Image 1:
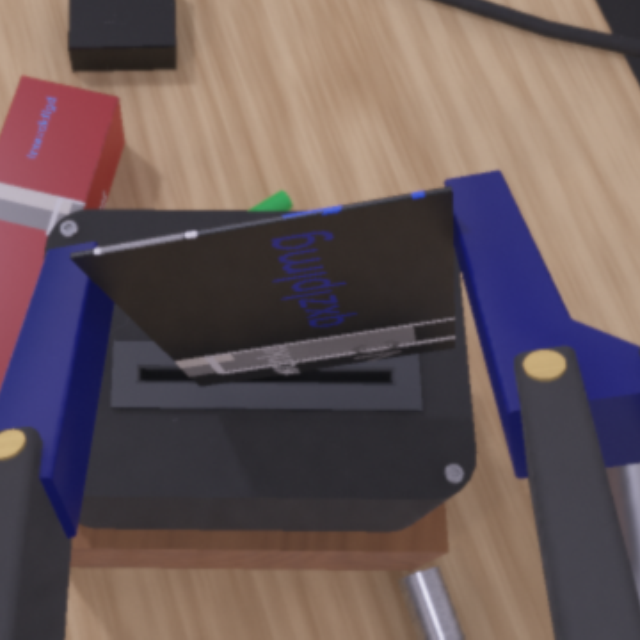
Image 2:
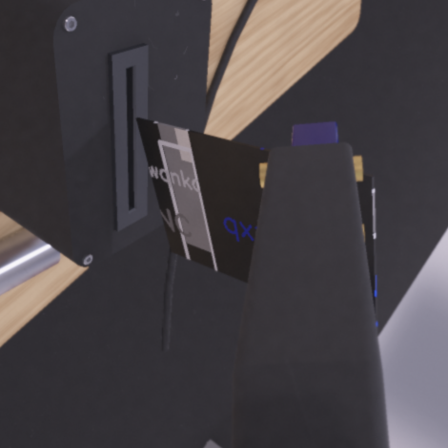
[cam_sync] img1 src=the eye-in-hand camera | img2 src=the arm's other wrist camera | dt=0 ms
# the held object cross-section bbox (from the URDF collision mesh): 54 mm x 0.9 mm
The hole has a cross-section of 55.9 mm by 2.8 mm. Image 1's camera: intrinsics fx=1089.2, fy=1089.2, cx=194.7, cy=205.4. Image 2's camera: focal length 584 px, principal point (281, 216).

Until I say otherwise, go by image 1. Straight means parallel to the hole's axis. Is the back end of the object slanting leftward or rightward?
It slants leftward.
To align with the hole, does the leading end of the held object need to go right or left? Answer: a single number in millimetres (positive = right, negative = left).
-11.3
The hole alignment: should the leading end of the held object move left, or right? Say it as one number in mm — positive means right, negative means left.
-11.3
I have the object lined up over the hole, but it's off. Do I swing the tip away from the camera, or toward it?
Toward the camera.
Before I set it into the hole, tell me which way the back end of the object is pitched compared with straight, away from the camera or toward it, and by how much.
Toward the camera by 5.8°
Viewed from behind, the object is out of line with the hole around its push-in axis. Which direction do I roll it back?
Clockwise
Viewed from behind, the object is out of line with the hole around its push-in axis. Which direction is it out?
Counterclockwise
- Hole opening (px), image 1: (266, 375)
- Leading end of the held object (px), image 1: (324, 366)
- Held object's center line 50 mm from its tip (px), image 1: (291, 297)
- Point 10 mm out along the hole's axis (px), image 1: (269, 363)
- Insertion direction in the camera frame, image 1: [0.00, 0.40, 0.92]
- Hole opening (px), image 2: (131, 145)
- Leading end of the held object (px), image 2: (155, 189)
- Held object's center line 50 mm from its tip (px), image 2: (269, 227)
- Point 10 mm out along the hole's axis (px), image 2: (152, 156)
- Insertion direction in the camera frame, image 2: [-0.81, -0.43, 0.40]
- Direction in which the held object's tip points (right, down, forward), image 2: [-0.80, -0.26, 0.54]
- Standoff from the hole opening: 12.7 mm
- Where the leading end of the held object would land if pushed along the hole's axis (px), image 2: (129, 174)
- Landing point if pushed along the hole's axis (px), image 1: (318, 381)
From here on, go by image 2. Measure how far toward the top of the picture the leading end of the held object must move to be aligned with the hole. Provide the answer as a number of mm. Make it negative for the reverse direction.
9.4
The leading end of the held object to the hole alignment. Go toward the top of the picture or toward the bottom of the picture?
Up
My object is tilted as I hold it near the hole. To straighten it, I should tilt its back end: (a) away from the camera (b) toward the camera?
a
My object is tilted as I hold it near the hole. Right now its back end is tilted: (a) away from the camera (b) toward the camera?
b
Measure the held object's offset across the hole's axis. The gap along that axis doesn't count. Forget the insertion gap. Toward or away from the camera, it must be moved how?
Toward the camera
